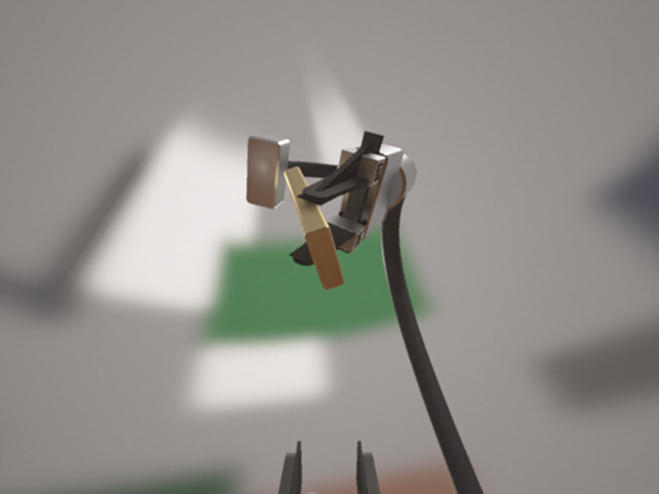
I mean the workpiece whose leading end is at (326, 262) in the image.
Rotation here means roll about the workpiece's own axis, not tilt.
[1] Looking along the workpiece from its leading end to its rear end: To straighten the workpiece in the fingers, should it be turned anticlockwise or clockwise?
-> Clockwise
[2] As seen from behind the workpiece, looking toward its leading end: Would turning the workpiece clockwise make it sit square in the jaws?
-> No
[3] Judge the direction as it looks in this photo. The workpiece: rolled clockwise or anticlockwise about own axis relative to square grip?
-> Anticlockwise
